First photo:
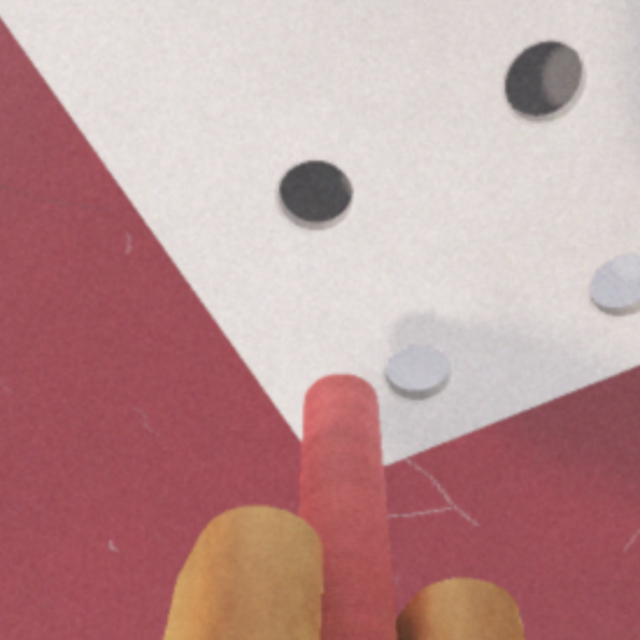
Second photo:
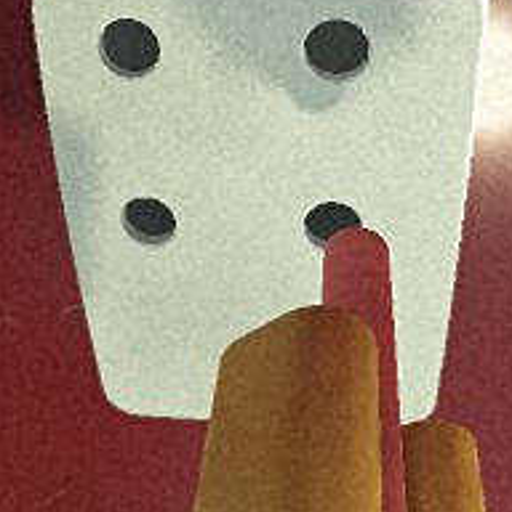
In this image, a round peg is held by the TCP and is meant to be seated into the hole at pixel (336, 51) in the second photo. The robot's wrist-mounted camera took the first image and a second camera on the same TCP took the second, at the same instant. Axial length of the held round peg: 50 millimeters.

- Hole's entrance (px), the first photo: [418, 375]
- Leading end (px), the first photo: [340, 403]
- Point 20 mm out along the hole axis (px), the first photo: [429, 455]
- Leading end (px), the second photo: [356, 254]
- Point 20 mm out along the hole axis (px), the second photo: [333, 104]
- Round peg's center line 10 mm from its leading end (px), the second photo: [356, 297]
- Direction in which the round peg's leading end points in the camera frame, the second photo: [0.00, -0.51, 0.86]
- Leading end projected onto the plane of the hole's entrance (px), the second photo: [356, 157]
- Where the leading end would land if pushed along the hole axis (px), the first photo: [341, 290]
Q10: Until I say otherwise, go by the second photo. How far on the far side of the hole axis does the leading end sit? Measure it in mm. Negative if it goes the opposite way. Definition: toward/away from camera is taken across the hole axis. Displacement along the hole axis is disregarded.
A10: 19.6
